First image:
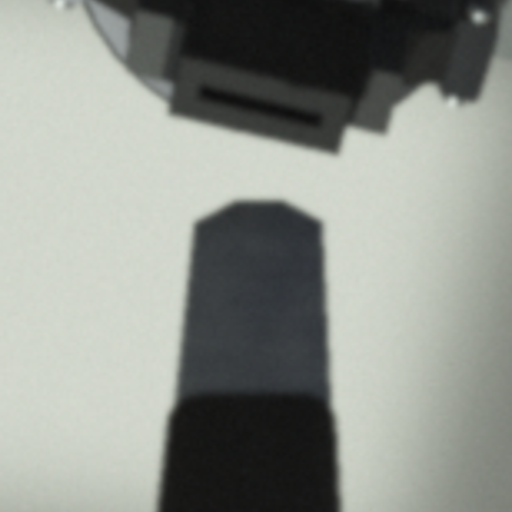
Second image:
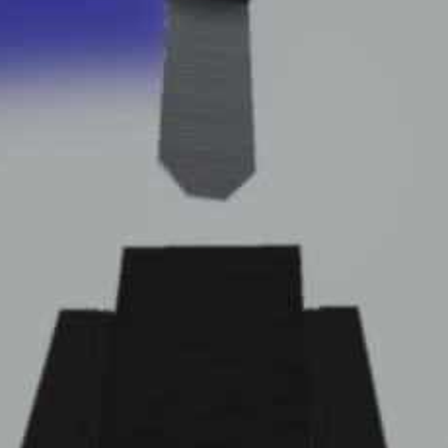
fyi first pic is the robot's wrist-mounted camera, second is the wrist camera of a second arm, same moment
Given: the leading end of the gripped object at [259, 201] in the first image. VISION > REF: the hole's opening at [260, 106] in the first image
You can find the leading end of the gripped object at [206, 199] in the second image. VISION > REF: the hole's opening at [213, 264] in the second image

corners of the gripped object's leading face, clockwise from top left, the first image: [236, 199], [282, 199], [282, 202], [236, 203]
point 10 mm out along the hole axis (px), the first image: [258, 131]
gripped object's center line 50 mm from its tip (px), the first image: [254, 384]
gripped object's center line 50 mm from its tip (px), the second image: [208, 26]
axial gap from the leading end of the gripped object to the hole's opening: 0.020 m
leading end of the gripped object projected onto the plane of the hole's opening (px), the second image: [202, 290]
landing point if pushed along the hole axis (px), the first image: [264, 147]
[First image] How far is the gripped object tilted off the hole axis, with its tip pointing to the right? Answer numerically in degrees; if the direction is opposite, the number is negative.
-2
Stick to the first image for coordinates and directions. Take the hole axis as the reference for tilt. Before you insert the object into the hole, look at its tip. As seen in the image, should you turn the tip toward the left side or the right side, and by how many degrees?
The right side, 2 degrees
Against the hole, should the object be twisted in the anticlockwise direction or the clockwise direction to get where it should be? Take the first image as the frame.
clockwise
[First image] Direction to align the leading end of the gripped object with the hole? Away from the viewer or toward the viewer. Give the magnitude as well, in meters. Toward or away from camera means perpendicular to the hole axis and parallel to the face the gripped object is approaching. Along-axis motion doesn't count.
toward, 0.006 m
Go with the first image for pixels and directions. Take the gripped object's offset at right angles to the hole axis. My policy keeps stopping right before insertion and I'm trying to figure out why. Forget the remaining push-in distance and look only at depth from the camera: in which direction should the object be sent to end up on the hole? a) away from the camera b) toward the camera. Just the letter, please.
b
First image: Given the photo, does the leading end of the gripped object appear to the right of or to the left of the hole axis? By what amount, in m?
right, 0.001 m
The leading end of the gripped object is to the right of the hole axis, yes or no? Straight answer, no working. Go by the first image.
yes
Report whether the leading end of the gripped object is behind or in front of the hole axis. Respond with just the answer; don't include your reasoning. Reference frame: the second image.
behind
